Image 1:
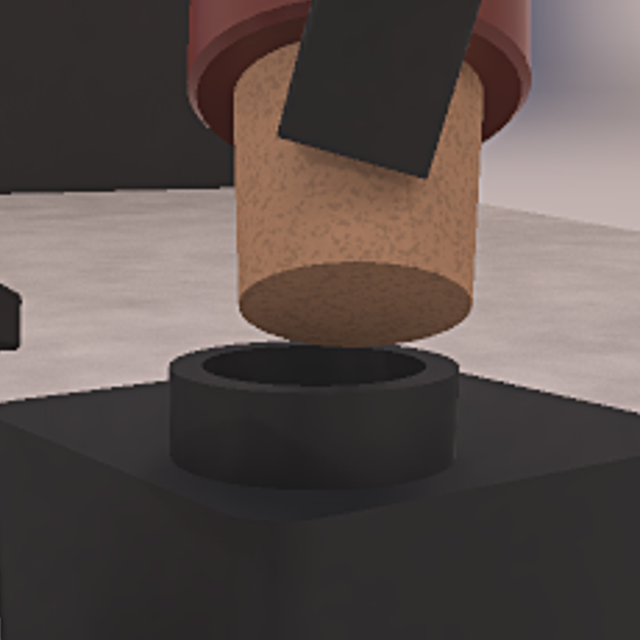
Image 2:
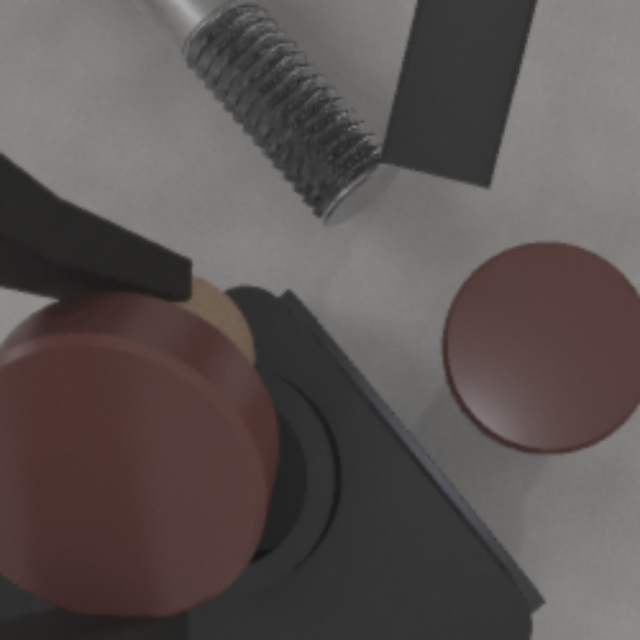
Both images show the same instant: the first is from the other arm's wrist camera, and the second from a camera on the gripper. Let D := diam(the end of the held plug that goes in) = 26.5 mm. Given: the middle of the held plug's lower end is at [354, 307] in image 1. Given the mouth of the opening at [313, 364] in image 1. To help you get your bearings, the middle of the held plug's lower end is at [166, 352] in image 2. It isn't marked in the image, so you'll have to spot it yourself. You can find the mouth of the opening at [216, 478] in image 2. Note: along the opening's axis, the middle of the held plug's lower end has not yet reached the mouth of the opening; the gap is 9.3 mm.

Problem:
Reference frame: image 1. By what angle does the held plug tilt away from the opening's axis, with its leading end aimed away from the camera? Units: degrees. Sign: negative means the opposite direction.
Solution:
-29
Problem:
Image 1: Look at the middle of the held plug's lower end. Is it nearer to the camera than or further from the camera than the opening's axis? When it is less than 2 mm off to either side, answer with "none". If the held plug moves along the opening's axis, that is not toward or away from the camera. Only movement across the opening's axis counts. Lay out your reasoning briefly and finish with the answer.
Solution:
Leading end at [354, 307], opening at [313, 364]
Gap along the axis ≈ 9.3 mm
Pushed straight in, it lands at [352, 394]
Its miss has a component of 29.8 px nearer to the camera
Scale that way ≈ 1.68 px/mm
Offset = 29.8 / 1.68 = 17.7 mm
Answer: Nearer
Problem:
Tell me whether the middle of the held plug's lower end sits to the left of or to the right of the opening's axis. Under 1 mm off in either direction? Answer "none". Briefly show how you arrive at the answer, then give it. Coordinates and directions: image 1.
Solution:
Leading end at [354, 307], opening at [313, 364]
Gap along the axis ≈ 9.3 mm
Pushed straight in, it lands at [352, 394]
Its miss has a component of 39.6 px to the right
Scale that way ≈ 8.84 px/mm
Offset = 39.6 / 8.84 = 4.5 mm
Answer: Right
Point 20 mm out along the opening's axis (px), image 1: [315, 191]
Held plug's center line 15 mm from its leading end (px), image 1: [356, 175]
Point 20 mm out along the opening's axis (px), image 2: [184, 481]
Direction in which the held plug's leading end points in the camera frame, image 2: [0.06, -0.49, 0.87]
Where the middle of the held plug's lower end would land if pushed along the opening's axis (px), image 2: [182, 358]
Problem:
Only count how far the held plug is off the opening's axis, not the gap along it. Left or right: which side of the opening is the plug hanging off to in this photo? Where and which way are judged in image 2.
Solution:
left
